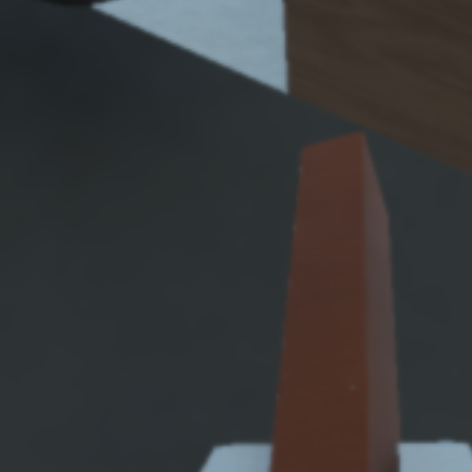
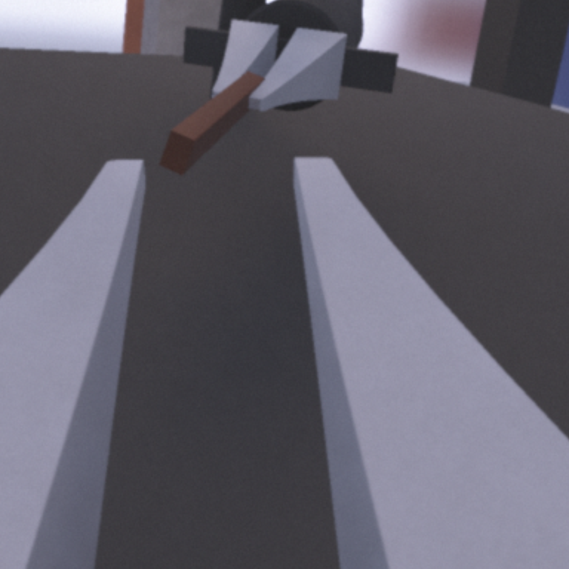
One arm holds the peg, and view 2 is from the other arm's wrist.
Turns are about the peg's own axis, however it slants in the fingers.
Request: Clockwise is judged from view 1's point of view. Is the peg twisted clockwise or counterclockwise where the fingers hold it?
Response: Counterclockwise
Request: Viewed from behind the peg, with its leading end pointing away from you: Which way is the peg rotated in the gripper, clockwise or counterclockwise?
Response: Counterclockwise
